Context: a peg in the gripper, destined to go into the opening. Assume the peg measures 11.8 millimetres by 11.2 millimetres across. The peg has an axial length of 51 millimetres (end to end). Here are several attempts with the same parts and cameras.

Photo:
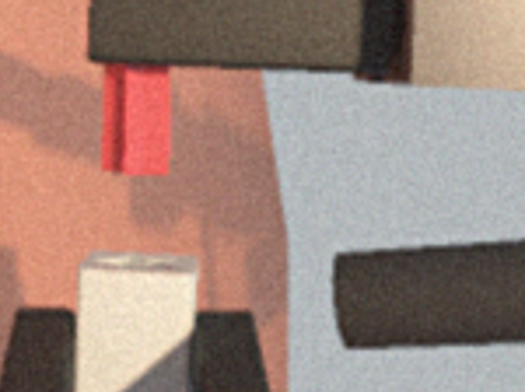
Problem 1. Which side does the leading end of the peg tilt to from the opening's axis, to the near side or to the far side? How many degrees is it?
far side, 0.2°
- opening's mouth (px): (139, 262)
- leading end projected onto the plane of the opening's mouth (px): (135, 259)
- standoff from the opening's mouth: 1.47 cm

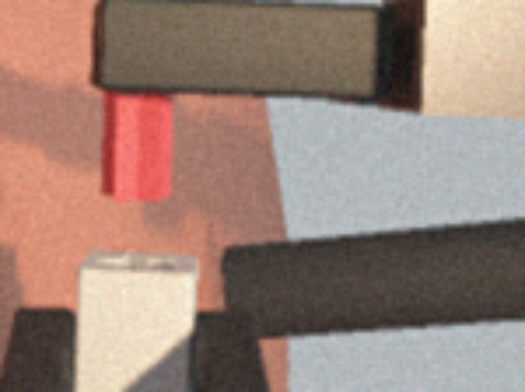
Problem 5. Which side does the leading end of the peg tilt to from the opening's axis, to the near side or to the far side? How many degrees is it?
0.0°
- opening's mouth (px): (139, 262)
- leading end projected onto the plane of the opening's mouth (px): (133, 258)
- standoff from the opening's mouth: 1.03 cm

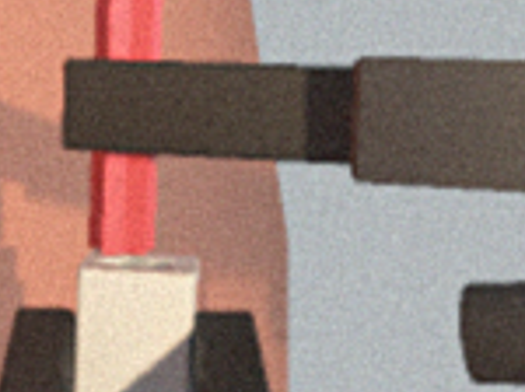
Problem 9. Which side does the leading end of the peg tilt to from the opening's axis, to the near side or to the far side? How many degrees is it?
0.0°
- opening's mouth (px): (139, 262)
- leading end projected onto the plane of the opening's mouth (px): (121, 251)
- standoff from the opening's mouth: 0.02 cm

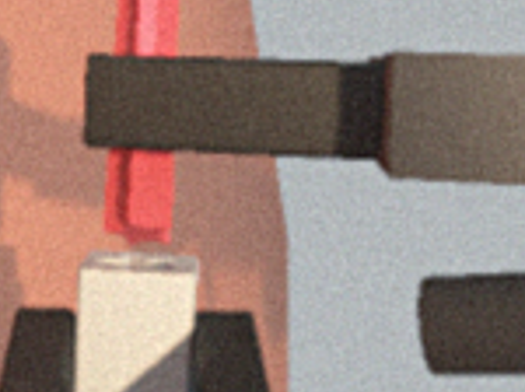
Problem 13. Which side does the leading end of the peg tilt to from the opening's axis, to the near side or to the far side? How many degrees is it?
near side, 30.2°
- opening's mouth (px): (139, 262)
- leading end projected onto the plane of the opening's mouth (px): (139, 263)
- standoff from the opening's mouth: 0.49 cm

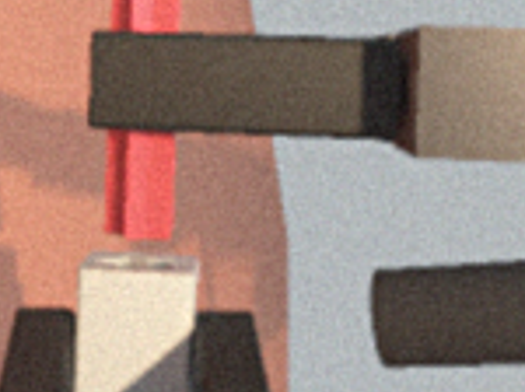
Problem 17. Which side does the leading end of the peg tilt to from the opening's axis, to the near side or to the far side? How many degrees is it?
0.0°
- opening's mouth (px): (139, 262)
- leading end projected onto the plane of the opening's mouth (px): (139, 262)
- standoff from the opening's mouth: 0.45 cm

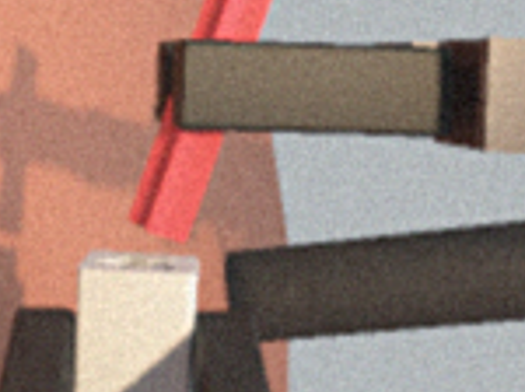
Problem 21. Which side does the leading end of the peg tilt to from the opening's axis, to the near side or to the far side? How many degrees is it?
near side, 1.4°
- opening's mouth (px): (139, 262)
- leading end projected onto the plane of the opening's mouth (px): (158, 248)
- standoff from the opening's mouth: 0.29 cm

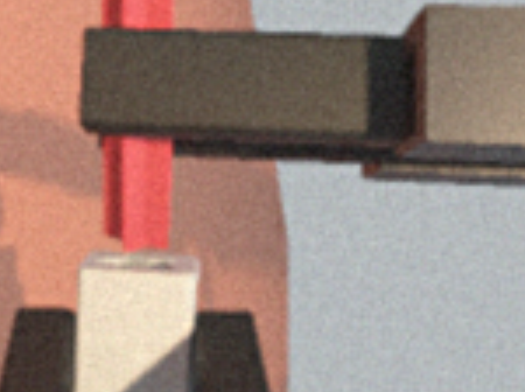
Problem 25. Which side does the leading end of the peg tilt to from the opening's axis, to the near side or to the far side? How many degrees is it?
far side, 20.2°
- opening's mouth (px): (139, 262)
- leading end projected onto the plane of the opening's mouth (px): (138, 256)
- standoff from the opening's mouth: 0.33 cm
